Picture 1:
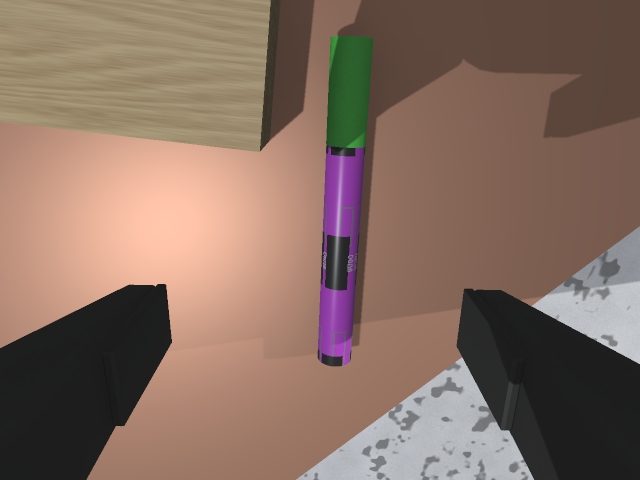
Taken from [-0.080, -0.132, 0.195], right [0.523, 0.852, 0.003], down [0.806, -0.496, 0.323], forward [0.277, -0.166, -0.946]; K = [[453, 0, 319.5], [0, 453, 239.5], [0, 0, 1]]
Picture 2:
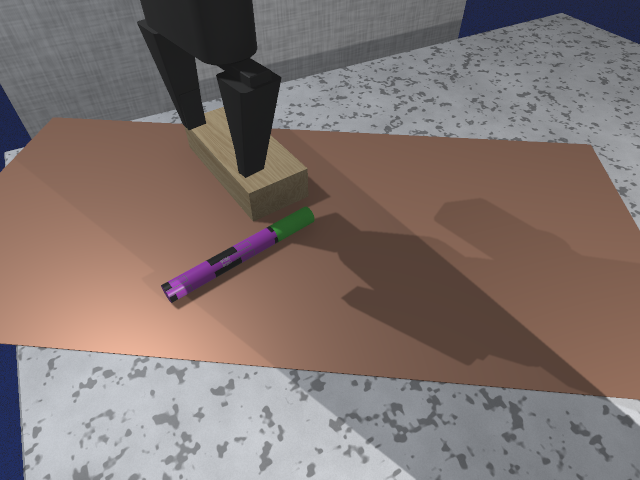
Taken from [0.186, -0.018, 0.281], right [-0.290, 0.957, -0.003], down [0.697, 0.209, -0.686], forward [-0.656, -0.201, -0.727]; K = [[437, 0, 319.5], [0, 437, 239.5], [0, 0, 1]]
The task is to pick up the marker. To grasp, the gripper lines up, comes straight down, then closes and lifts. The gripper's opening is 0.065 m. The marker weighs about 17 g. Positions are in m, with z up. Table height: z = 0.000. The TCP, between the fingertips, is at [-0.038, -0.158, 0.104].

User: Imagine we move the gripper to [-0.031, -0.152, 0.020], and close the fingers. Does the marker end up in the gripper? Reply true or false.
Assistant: false
